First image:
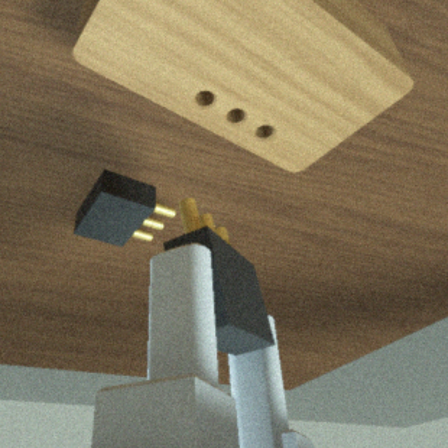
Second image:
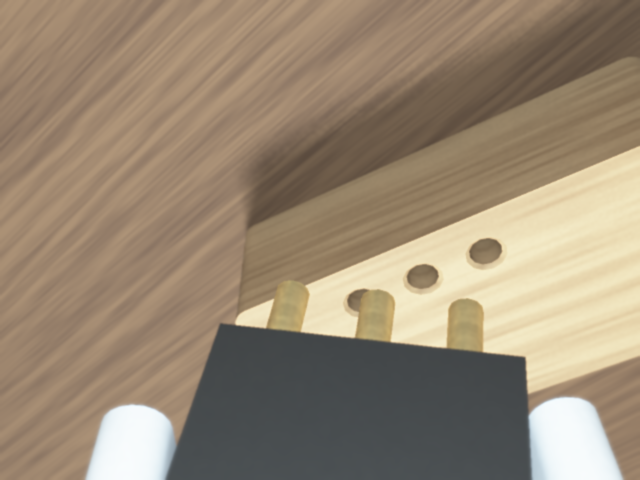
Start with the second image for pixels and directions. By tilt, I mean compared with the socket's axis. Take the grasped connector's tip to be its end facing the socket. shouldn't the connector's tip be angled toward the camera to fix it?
no
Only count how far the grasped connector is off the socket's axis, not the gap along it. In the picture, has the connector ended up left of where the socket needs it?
Yes
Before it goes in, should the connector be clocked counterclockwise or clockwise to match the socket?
counterclockwise
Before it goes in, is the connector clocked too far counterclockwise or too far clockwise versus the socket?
clockwise
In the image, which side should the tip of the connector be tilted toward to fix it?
Left
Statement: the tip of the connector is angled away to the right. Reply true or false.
true
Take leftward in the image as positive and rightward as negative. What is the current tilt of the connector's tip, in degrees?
-11°
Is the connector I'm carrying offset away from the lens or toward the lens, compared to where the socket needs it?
It's offset toward the lens.
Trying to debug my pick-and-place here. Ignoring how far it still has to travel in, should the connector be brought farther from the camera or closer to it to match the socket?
Farther
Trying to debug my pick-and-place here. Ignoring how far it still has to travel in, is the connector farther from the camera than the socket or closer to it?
Closer
